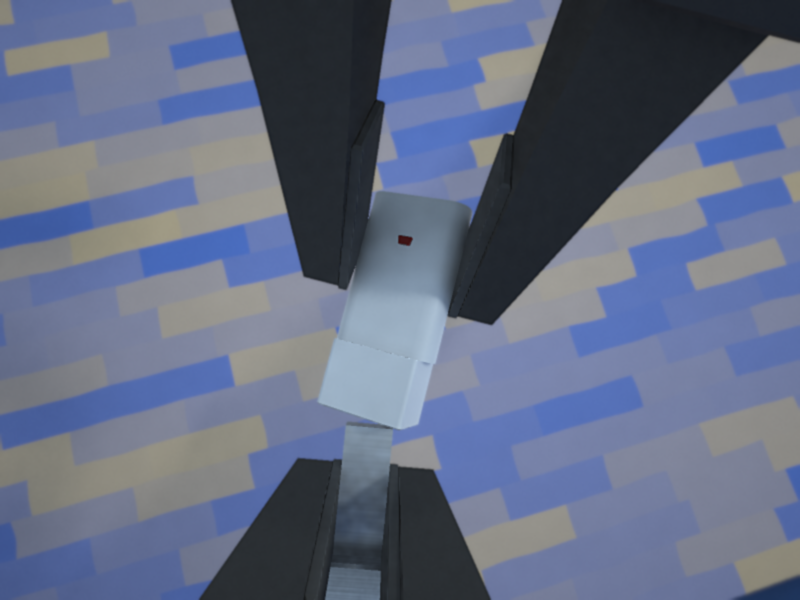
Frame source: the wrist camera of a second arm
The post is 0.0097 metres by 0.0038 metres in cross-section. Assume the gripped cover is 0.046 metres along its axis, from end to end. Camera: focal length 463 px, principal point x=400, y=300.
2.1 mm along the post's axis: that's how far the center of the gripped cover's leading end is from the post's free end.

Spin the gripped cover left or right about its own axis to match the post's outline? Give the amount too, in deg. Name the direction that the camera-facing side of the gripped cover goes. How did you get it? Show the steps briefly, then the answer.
Across its leading end, its midline runs from x=329, y=401 to x=410, y=427
Matched to the post, that would run from x=324, y=403 to x=412, y=425
So it's rolled about 22° left
So: 22° right
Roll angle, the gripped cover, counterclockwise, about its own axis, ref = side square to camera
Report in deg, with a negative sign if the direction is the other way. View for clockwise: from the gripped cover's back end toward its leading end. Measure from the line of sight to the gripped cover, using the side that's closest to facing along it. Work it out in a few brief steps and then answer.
Across its leading end, its midline runs from x=329, y=401 to x=410, y=427
Square to the camera, that would run from x=324, y=403 to x=412, y=425
So it's rolled about 21° clockwise
So: -21
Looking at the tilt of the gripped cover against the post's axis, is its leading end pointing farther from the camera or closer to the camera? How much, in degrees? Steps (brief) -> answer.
Leading end at x=368, y=414
30 mm back along its center line: x=404, y=276
If it were straight, that would be at x=382, y=272
The difference has a component of 0.4 px farther from the camera
At about 0.51 px/mm, that's 0.4 / 0.51 = 0.8 mm
Its back end leans asin(0.8 / 30) = 2° that way, so its leading end points closer to the camera
So: 2° closer
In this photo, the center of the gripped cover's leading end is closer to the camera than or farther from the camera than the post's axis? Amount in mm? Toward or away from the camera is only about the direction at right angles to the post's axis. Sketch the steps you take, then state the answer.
Leading end at x=368, y=414, post at x=369, y=425
Gap along the axis ≈ 2.1 mm
Pushed straight on, it lands at x=367, y=424
Its miss has a component of 0.7 px farther from the camera
Scale that way ≈ 1.07 px/mm
Offset = 0.7 / 1.07 = 0.7 mm
So: 0.7 mm farther
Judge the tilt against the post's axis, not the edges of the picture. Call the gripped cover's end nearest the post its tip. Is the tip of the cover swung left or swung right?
It's swung left.
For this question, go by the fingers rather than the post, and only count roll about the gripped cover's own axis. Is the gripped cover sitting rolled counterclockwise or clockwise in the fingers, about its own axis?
clockwise
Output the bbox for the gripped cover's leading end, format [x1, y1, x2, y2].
[315, 400, 419, 431]
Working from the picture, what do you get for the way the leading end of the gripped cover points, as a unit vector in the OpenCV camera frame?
[-0.25, 0.97, -0.08]
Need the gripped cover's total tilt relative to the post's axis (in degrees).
9
